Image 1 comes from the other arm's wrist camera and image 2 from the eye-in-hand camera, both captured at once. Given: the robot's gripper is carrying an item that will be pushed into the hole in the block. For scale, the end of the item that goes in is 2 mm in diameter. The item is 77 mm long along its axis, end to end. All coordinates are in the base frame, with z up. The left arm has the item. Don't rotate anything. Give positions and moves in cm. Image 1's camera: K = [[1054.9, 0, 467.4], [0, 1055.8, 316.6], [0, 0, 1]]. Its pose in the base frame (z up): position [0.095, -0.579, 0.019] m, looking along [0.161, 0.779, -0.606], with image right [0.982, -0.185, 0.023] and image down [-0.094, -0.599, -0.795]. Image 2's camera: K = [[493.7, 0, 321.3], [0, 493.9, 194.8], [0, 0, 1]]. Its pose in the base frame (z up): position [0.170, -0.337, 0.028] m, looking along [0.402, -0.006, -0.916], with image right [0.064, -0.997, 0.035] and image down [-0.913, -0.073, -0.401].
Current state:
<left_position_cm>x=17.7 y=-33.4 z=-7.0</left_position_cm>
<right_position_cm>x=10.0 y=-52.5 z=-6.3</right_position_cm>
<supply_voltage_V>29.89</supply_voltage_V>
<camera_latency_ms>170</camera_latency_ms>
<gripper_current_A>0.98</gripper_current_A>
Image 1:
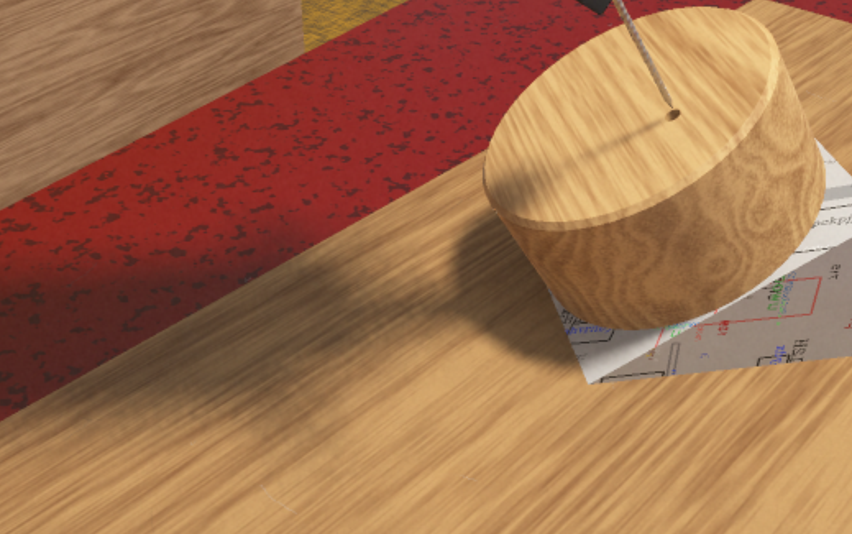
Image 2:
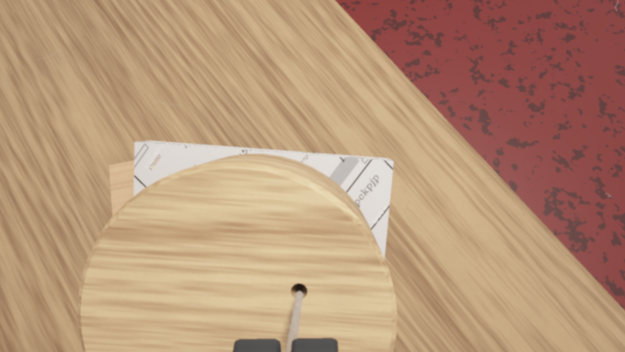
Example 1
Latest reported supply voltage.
29.89 V
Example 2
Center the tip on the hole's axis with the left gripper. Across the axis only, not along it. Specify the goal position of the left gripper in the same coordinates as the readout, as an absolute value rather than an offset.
x=17.6 y=-33.4 z=-7.0
